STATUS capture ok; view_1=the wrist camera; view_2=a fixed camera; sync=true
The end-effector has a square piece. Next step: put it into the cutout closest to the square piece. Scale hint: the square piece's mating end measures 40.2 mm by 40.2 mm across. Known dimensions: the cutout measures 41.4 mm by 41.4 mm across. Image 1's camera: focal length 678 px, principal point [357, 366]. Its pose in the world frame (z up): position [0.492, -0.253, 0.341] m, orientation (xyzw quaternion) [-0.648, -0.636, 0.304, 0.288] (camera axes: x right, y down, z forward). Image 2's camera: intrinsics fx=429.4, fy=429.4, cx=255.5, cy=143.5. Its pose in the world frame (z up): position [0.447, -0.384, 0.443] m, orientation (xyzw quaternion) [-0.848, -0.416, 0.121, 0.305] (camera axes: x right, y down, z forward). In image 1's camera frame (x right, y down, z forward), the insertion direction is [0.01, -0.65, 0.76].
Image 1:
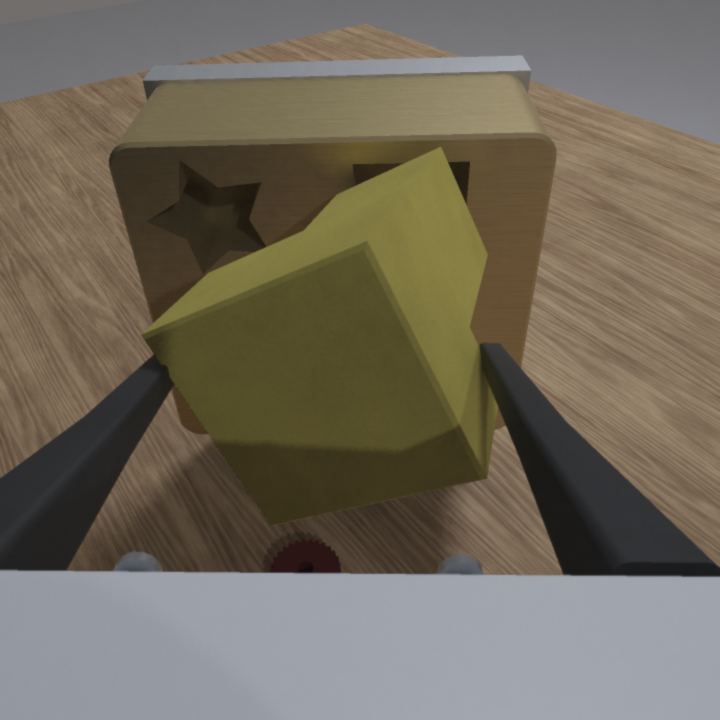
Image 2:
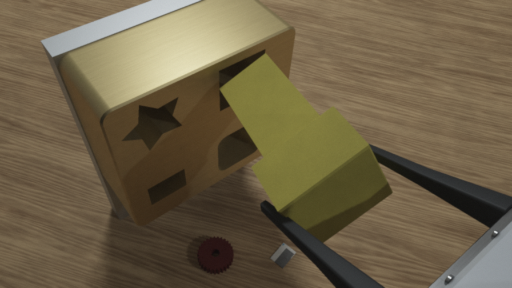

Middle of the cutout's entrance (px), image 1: [409, 215]
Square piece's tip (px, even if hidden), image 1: [412, 223]
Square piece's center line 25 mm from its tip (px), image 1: [398, 249]
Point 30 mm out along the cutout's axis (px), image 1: [414, 258]
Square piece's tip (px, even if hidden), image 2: [254, 87]
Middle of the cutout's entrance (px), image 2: [242, 80]
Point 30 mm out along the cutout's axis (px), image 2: [267, 104]
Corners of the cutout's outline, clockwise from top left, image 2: [218, 70], [265, 48], [262, 89], [219, 111]
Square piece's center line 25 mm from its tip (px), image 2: [269, 107]
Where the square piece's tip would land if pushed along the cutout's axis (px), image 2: [242, 75]
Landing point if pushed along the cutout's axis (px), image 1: [410, 203]

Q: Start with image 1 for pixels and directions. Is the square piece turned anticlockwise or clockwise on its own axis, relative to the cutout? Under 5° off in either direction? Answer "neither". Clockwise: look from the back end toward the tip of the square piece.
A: Anticlockwise

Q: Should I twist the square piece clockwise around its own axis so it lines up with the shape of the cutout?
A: Yes

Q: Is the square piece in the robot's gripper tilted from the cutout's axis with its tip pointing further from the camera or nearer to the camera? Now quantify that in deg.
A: 11° further

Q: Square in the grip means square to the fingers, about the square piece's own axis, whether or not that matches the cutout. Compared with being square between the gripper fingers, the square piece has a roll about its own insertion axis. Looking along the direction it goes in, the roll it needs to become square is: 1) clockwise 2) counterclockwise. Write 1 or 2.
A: 1

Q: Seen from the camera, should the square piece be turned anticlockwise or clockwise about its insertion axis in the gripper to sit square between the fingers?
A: Clockwise

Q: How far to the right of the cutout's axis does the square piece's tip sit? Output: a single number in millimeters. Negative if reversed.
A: 1

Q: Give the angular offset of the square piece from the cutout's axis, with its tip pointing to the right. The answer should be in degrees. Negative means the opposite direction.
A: 13

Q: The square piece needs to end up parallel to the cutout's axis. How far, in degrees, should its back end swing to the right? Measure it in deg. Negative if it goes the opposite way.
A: 13

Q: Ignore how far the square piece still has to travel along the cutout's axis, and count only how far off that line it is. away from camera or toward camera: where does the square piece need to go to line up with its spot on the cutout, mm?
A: away from camera, 5 mm

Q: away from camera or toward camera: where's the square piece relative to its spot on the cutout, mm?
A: toward camera, 5 mm
